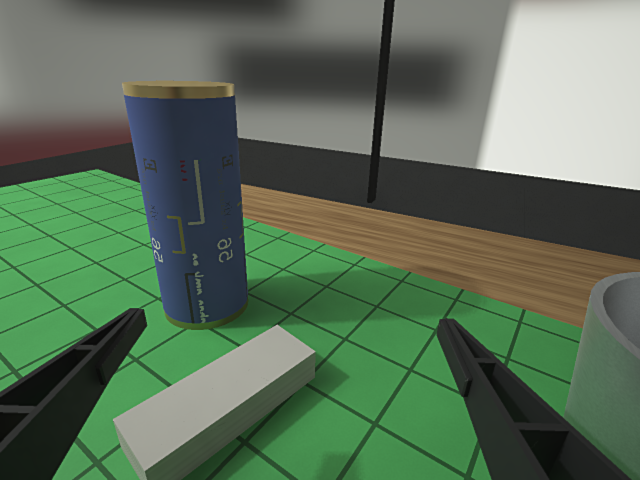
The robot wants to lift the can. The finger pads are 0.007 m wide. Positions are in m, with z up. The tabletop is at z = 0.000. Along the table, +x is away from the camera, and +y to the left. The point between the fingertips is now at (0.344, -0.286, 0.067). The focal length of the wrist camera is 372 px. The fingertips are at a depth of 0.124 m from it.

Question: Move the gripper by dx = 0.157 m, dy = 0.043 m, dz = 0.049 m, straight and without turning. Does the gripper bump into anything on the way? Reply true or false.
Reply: true

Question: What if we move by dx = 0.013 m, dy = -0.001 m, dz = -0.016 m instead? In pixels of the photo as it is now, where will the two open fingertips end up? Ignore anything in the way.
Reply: (171, 328) and (424, 337)

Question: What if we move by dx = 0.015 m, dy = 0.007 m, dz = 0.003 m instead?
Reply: (144, 284) and (409, 292)
